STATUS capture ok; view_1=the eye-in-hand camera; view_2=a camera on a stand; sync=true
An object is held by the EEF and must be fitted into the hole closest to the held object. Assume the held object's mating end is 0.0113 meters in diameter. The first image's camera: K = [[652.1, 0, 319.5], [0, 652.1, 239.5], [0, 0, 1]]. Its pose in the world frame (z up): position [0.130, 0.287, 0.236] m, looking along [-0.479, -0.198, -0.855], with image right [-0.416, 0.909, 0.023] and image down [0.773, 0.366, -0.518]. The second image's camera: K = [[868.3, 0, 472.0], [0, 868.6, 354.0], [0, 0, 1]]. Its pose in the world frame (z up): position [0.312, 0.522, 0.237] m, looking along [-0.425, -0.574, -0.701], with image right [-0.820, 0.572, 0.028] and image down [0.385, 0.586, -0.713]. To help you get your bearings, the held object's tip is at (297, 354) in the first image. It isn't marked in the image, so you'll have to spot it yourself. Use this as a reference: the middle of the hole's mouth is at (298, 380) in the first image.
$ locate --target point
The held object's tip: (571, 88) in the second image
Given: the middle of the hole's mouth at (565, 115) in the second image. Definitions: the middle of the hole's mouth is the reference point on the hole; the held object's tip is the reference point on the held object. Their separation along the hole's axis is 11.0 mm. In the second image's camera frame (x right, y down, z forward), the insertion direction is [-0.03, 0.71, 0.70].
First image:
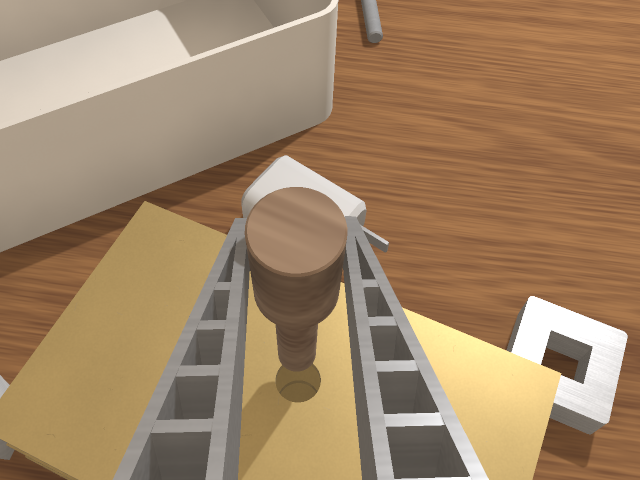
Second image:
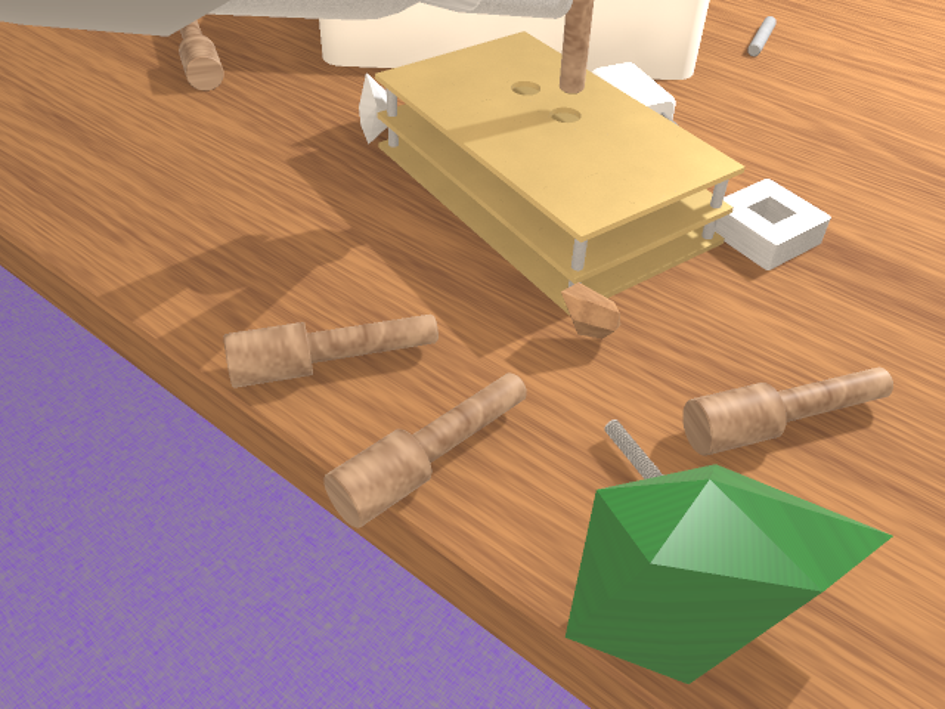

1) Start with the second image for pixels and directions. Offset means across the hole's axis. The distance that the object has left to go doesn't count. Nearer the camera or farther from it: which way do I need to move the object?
Nearer the camera.
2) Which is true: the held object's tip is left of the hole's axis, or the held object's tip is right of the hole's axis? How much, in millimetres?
Right, 1.3 mm
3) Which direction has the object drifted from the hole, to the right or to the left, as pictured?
It has drifted to the right.
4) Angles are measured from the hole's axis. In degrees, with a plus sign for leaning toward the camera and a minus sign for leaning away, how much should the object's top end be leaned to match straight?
-3°
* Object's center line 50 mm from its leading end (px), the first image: (296, 286)
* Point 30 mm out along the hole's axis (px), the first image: (297, 343)
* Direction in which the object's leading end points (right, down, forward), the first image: [-0.03, 0.47, 0.88]
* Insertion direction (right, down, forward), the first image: [-0.02, 0.52, 0.86]
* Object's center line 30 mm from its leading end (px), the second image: (577, 24)
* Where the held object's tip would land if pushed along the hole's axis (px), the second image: (569, 110)
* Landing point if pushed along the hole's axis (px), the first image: (297, 367)
